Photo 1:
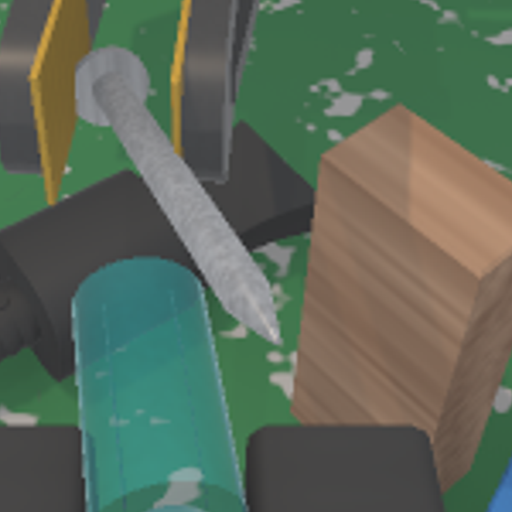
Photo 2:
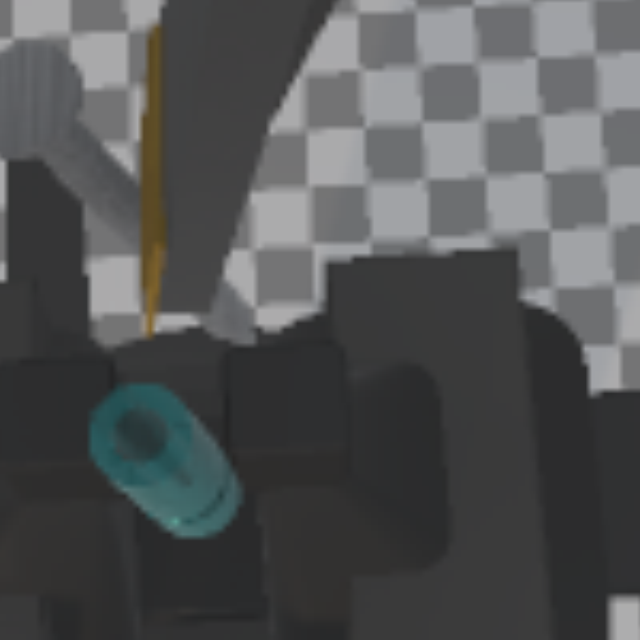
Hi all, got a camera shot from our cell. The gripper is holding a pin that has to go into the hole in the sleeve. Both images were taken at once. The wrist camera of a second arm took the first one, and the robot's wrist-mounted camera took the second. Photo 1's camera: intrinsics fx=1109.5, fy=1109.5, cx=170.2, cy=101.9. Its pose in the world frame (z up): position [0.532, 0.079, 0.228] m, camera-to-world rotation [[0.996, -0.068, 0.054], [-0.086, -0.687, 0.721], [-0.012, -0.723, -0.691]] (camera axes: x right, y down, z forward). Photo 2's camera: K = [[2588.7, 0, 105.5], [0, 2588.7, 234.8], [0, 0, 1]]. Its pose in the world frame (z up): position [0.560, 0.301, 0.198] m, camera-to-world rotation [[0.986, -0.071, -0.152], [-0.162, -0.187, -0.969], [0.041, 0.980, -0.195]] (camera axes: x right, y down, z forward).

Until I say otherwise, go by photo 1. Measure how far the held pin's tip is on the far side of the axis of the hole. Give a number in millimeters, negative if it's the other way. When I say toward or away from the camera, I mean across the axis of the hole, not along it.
+7.0
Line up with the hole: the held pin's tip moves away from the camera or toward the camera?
Toward
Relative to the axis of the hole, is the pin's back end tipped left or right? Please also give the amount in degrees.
Left, 13°
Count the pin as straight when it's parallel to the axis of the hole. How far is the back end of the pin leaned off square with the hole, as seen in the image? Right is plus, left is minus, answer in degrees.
-13°
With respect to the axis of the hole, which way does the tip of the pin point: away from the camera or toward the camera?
Toward
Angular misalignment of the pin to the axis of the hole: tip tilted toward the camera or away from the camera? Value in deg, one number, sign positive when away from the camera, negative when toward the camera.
-9
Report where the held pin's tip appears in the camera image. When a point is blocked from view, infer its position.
(277, 342)
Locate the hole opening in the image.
(138, 304)
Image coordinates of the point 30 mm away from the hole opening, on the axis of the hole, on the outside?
(99, 16)
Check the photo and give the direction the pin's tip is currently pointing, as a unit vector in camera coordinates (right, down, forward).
[0.32, 0.43, -0.84]
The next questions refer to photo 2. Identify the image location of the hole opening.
(140, 435)
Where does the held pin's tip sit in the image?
(253, 343)
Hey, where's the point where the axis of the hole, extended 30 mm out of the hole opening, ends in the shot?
(45, 337)
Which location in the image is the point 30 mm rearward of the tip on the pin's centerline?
(79, 159)
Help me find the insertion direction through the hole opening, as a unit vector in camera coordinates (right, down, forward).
[0.21, 0.27, 0.94]
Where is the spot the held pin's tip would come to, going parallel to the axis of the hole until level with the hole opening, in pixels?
(254, 346)
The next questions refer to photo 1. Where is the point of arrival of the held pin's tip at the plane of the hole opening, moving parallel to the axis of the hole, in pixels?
(280, 353)
